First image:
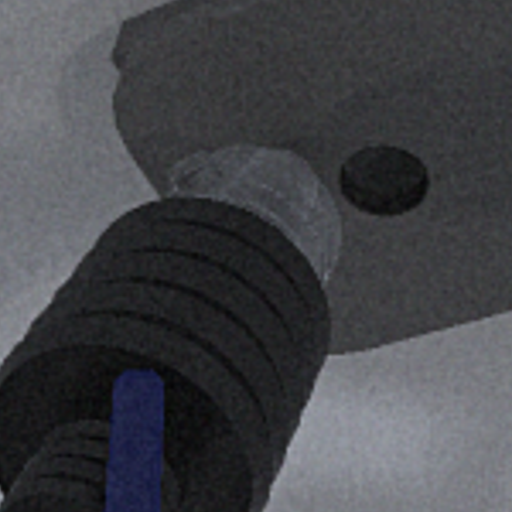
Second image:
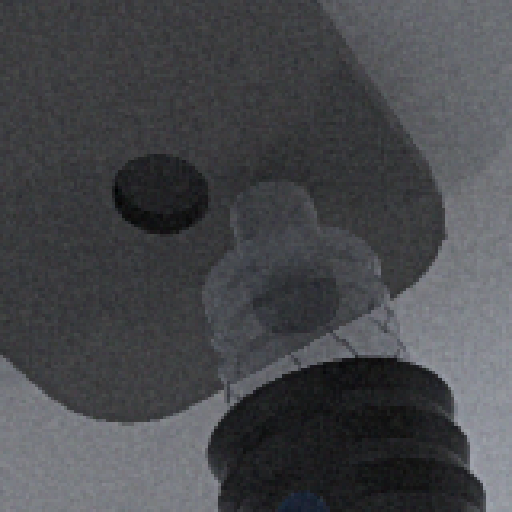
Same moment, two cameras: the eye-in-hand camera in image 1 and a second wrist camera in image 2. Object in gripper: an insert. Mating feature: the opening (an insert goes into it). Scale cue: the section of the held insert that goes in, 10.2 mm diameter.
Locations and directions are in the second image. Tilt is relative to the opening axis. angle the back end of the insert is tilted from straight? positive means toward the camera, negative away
-13°
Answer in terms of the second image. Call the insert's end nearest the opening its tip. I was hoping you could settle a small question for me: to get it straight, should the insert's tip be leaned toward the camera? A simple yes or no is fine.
No
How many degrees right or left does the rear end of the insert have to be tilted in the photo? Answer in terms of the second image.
9° left.
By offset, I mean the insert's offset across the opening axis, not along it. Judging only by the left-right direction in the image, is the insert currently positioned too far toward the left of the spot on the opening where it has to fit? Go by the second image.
No
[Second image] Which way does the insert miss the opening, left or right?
right
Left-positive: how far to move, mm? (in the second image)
13.2 mm
